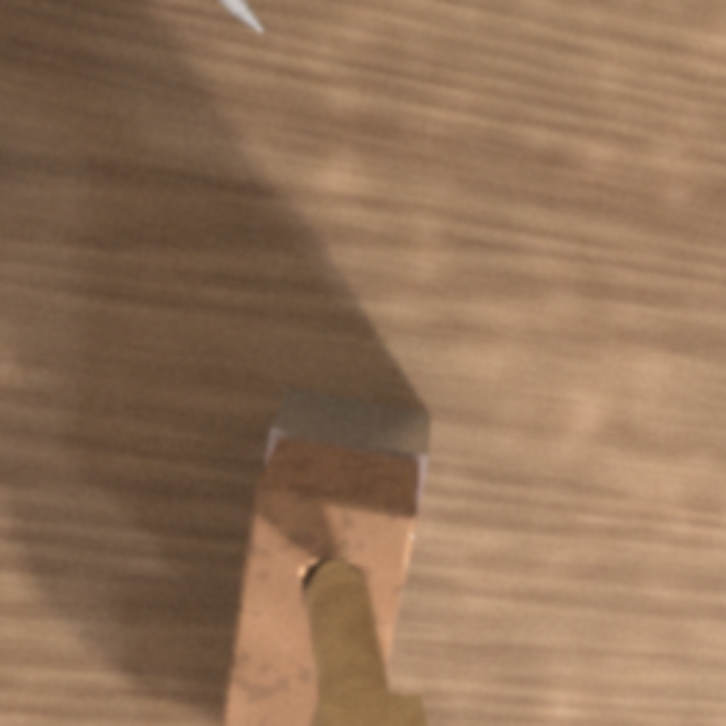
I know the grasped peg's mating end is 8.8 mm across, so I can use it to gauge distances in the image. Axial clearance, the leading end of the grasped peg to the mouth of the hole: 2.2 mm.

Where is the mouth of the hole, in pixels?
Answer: [331, 586]
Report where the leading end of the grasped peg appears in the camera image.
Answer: [334, 572]
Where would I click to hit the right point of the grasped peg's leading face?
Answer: [350, 572]
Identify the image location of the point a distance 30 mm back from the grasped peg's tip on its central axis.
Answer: [357, 712]
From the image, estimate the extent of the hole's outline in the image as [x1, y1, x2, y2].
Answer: [299, 559, 363, 613]
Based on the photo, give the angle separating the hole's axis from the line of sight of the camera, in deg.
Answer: 26°
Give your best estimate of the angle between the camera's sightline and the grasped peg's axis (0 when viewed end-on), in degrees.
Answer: 37°
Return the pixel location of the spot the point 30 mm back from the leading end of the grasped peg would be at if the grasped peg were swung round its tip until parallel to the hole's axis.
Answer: [313, 672]
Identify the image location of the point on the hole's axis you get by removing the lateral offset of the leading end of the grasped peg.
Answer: [330, 593]
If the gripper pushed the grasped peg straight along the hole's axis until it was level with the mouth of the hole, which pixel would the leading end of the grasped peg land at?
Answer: [335, 566]
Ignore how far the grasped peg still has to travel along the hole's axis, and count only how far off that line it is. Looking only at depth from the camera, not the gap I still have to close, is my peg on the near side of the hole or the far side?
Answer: It's on the near side.
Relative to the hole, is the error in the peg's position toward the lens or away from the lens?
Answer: Toward the lens
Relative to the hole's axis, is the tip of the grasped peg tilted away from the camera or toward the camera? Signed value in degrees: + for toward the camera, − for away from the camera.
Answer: 11
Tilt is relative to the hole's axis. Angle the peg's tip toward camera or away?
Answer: away
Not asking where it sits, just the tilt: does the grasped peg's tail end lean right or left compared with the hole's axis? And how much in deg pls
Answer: right, 12°
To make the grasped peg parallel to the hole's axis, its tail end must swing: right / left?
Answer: left
